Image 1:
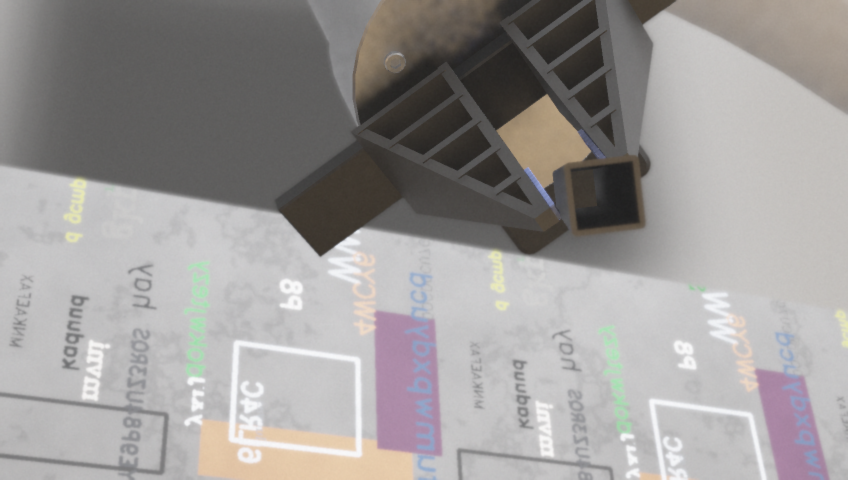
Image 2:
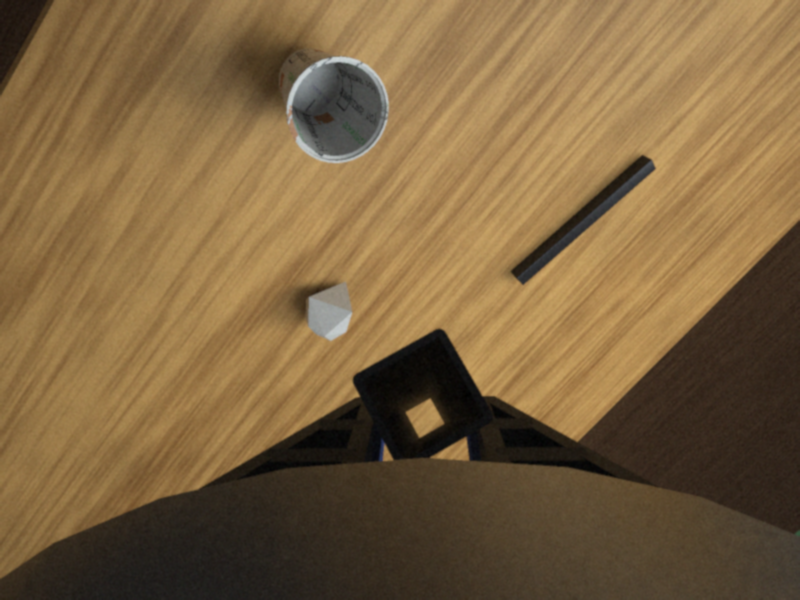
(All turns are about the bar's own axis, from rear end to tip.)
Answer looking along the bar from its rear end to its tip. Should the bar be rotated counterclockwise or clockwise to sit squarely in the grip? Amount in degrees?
29 degrees clockwise
